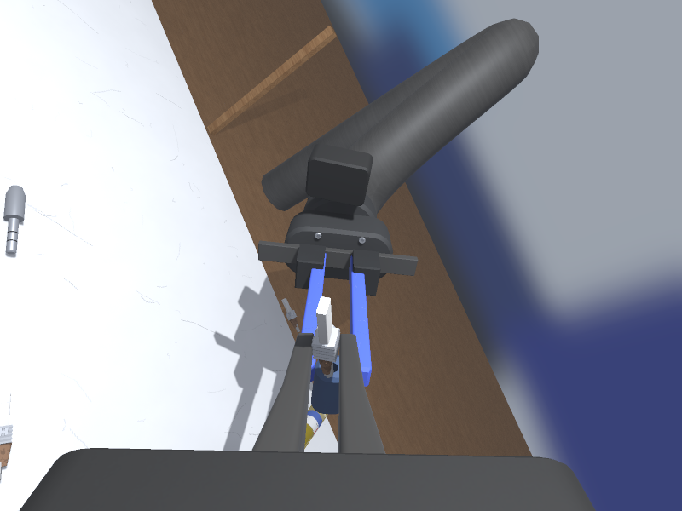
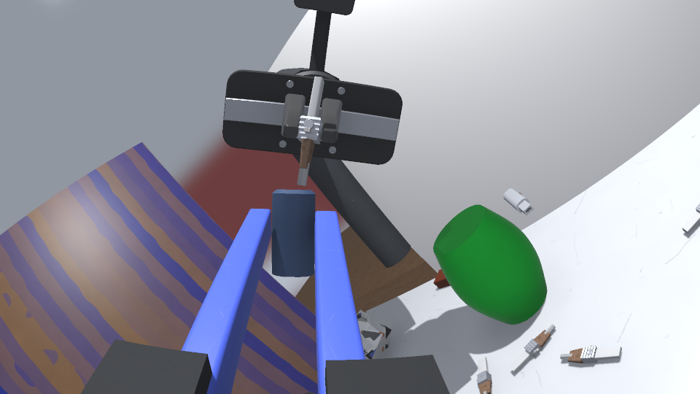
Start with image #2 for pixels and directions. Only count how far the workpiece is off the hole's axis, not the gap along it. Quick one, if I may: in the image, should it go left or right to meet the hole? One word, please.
left

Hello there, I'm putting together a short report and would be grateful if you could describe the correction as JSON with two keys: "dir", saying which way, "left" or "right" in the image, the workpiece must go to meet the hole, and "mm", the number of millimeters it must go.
{"dir": "left", "mm": 2}

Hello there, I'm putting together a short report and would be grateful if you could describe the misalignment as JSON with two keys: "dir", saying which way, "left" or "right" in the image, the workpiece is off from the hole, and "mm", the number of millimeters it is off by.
{"dir": "right", "mm": 2}

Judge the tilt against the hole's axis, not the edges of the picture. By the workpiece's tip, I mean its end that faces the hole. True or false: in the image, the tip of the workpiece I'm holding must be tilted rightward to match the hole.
True

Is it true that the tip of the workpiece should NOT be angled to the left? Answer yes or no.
yes

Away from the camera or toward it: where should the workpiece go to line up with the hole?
Toward it

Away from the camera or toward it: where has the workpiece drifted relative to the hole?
Away from it

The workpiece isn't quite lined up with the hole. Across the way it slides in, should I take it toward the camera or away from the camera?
toward
